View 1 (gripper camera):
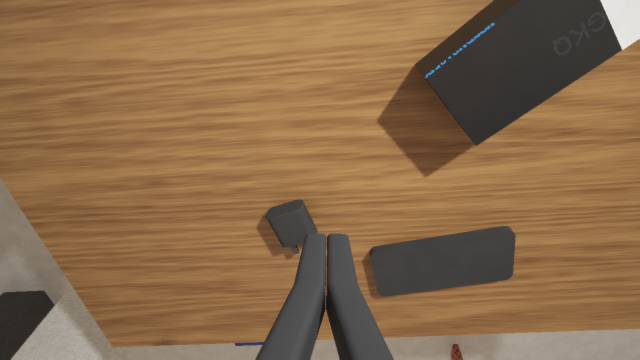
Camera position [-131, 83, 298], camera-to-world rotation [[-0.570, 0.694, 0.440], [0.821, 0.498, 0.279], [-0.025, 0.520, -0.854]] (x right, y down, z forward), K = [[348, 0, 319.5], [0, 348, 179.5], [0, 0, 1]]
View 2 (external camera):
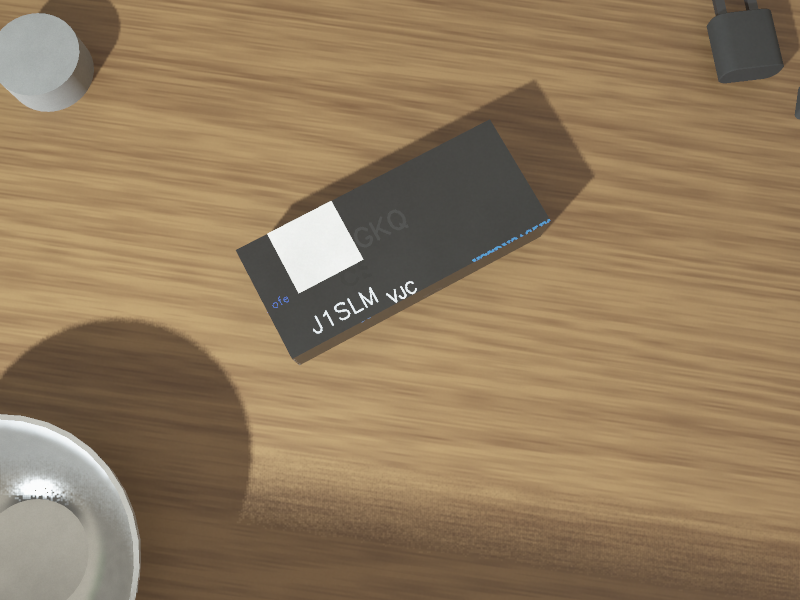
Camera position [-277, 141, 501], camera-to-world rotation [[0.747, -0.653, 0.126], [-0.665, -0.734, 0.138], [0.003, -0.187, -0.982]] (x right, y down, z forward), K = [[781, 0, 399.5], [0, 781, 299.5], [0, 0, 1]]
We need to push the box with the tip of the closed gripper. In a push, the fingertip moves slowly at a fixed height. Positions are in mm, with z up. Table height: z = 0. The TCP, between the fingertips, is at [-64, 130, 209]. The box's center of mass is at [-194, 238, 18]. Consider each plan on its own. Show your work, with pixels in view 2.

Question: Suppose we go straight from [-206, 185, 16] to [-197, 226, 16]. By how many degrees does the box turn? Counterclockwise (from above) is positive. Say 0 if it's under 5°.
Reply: Center of mass: [394, 243]
Path: [435, 318] to [403, 261]
The line of the push goes through the center of mass.
That leaves almost no lever to turn it.
Answer: 0

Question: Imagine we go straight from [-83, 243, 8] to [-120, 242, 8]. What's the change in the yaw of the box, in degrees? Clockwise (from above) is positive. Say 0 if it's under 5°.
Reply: Center of mass: [394, 243]
Path: [513, 135] to [473, 171]
Looking along the push, its line passes 2 mm right of the center of mass.
That leaves almost no lever to turn it.
Answer: 0
